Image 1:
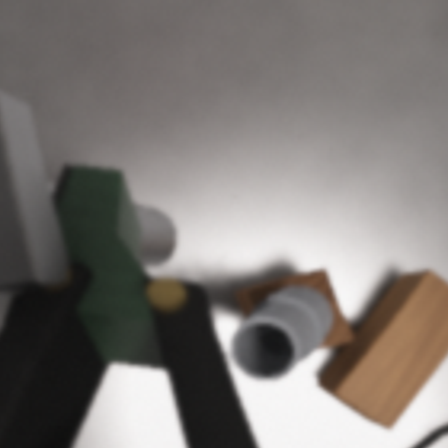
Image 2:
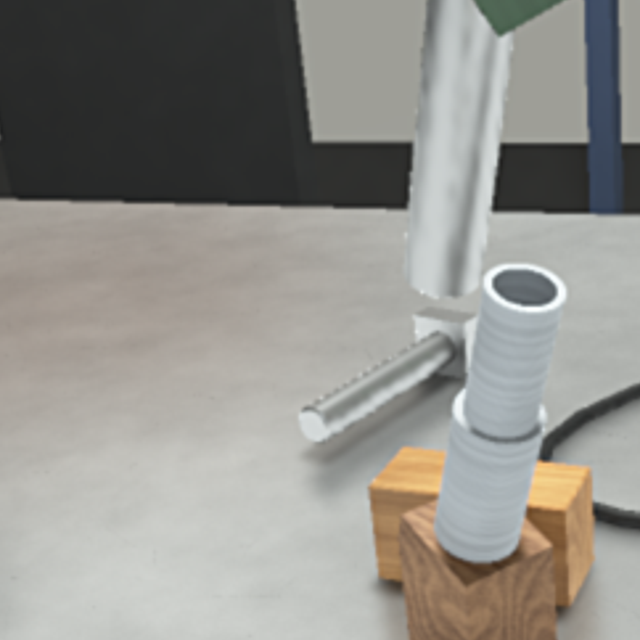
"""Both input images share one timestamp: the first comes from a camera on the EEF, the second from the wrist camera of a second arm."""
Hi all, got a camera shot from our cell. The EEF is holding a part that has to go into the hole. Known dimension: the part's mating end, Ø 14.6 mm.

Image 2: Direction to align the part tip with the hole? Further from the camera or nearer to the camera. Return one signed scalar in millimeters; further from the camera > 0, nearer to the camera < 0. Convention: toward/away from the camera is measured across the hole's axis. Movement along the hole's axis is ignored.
33.1

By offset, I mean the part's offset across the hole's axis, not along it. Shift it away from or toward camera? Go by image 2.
Away

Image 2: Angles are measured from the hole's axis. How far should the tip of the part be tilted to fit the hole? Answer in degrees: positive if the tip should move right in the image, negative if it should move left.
-2°

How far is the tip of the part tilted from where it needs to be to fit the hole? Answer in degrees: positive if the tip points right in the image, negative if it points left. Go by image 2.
+2°

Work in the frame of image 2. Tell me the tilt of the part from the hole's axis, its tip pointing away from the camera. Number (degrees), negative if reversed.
2

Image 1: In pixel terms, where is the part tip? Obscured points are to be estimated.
[149, 237]

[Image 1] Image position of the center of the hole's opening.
[264, 350]

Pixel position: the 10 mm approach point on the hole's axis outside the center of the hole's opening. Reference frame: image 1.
[257, 356]

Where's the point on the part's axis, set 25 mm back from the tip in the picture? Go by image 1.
[111, 233]

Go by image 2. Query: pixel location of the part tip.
[441, 278]

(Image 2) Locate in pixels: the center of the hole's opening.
[524, 287]

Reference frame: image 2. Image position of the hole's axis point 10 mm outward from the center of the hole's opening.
[532, 248]

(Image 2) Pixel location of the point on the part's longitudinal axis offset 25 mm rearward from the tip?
[454, 161]

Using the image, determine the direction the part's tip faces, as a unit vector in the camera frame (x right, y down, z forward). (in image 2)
[-0.08, 0.75, 0.66]

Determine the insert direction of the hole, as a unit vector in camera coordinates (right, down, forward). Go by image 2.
[-0.11, 0.76, 0.64]

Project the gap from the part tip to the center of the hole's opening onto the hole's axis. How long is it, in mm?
20.8 mm

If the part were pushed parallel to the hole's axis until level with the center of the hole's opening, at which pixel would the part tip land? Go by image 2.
[429, 365]

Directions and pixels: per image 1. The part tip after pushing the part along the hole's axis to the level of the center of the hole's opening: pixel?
[173, 236]

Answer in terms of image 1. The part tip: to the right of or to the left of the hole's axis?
Left

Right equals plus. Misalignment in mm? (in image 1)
-24.0 mm
